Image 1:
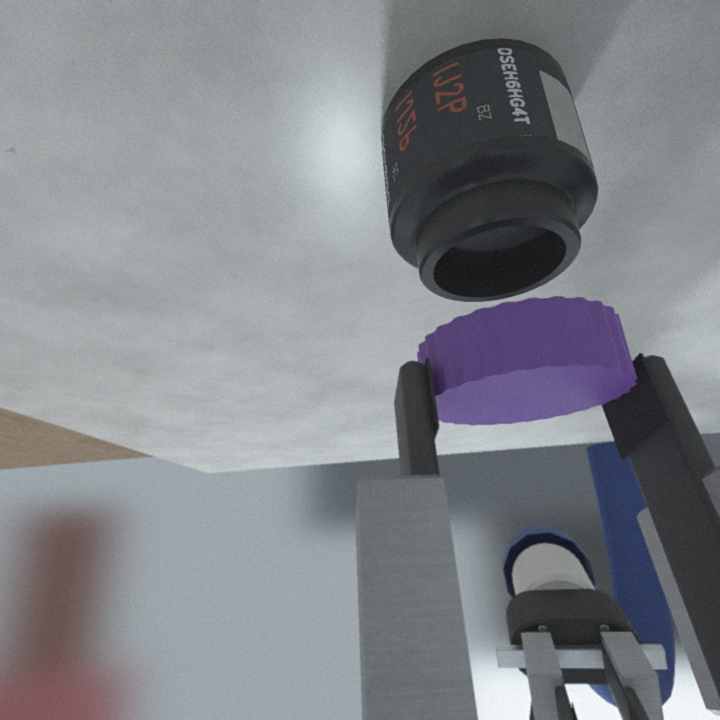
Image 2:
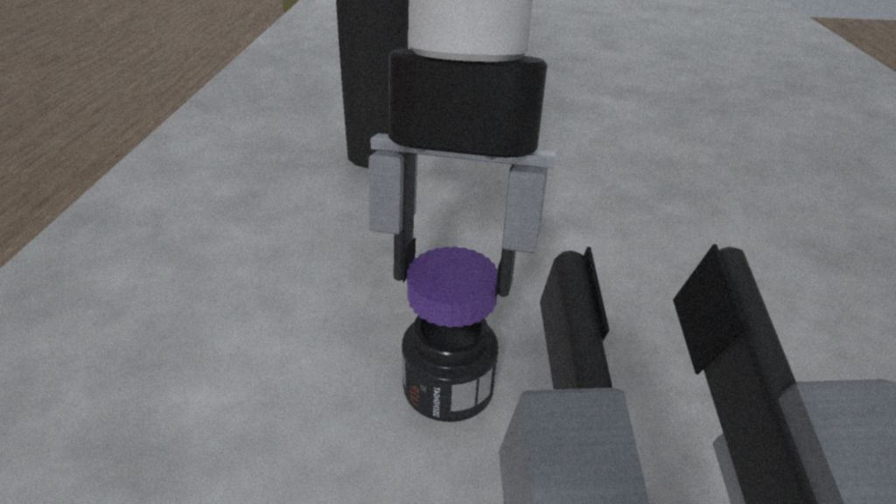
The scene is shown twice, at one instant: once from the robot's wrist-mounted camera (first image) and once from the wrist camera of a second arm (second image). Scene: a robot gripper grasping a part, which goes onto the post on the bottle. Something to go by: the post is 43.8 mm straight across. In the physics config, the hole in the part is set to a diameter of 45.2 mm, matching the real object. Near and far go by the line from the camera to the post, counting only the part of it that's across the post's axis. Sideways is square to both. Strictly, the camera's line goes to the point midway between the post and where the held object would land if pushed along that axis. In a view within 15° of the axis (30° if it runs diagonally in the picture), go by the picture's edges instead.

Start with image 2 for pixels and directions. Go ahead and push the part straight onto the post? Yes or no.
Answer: Yes. It's lined up and straight, so push it straight on.
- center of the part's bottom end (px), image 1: (513, 343)
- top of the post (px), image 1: (497, 266)
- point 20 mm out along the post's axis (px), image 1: (510, 331)
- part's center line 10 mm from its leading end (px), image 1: (519, 379)
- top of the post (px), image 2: (450, 326)
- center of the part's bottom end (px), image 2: (452, 295)
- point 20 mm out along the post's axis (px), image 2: (451, 300)
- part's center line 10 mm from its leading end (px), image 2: (452, 281)
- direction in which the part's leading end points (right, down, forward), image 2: [-0.02, 0.80, 0.60]
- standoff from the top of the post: 23.5 mm
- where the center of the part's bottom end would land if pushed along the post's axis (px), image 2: (451, 326)
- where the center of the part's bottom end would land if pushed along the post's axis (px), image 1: (498, 265)
